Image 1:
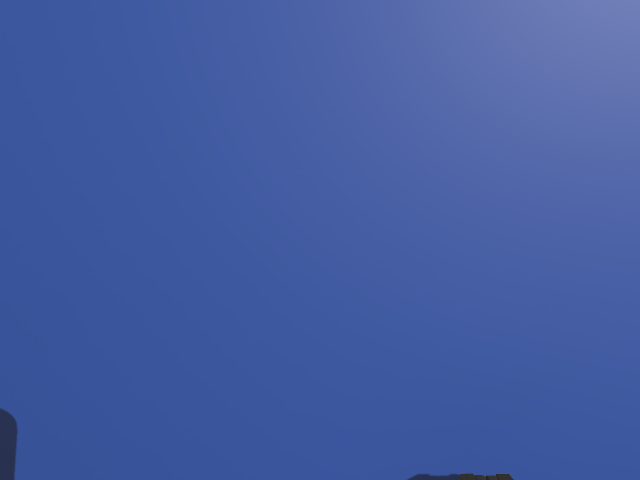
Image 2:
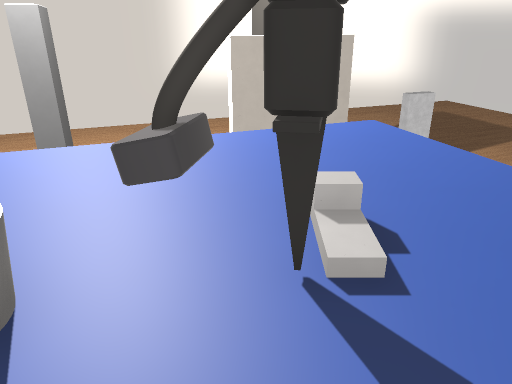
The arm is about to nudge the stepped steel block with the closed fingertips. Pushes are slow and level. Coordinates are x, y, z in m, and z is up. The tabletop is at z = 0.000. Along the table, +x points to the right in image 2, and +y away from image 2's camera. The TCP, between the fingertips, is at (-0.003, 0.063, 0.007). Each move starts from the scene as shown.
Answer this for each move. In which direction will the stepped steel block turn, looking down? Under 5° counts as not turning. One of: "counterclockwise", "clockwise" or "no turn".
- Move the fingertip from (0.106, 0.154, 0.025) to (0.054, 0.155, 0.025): counterclockwise
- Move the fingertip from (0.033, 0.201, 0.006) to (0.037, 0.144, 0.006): no turn
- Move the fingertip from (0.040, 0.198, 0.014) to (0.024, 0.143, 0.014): counterclockwise
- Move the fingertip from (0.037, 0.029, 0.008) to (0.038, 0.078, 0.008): no turn
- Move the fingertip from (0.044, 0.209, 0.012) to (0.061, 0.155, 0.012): clockwise
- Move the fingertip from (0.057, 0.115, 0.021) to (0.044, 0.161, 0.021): counterclockwise
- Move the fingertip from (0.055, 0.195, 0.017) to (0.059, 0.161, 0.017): clockwise
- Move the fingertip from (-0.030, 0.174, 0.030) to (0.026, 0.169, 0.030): clockwise
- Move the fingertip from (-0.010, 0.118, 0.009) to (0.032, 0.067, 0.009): counterclockwise
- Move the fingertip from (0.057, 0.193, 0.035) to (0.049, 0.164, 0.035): no turn
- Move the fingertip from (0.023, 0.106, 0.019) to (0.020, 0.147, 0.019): clockwise
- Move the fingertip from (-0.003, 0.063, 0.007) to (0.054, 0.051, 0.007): counterclockwise
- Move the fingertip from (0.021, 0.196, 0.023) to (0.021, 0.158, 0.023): counterclockwise
